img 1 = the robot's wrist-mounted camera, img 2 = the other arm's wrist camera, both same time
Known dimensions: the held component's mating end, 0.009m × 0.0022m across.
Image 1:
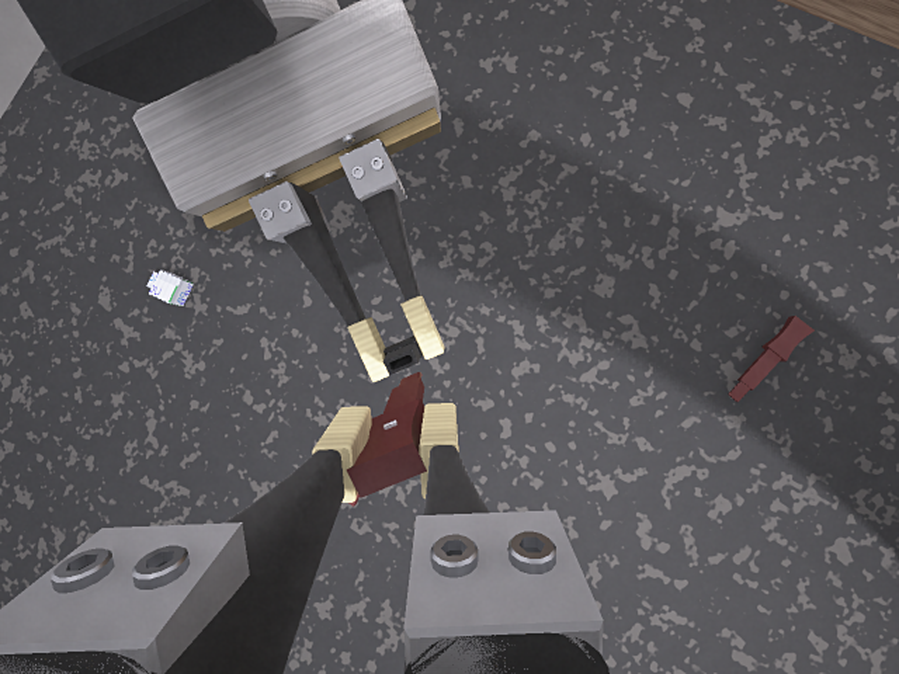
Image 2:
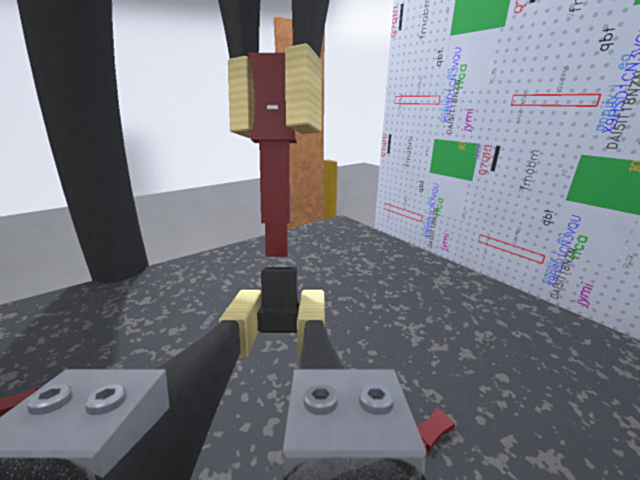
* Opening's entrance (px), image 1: [400, 362]
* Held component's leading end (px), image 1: [411, 377]
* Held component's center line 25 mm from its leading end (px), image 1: [405, 398]
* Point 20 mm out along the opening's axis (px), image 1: [394, 376]
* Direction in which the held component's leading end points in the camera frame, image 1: [-0.01, -0.19, 0.98]
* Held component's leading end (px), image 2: [276, 256]
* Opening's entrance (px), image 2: [279, 268]
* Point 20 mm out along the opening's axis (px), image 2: [278, 215]
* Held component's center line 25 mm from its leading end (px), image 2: [275, 193]
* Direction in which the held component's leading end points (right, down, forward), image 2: [0.00, 0.99, 0.12]
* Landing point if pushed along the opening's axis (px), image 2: [276, 265]
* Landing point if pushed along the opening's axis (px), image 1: [411, 375]
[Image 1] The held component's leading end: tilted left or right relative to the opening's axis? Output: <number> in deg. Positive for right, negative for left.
0
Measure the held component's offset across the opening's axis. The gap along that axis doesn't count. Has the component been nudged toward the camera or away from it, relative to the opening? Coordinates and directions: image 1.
Away from it
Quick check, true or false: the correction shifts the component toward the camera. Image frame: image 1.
True
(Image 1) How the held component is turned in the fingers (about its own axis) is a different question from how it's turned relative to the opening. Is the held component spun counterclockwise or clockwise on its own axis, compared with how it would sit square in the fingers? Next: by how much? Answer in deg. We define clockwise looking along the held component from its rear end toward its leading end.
21 deg counterclockwise
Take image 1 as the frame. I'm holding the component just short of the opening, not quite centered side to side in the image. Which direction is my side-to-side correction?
Leftward.
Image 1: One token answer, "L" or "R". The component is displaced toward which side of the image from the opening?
R
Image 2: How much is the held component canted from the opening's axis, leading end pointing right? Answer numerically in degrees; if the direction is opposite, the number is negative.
0
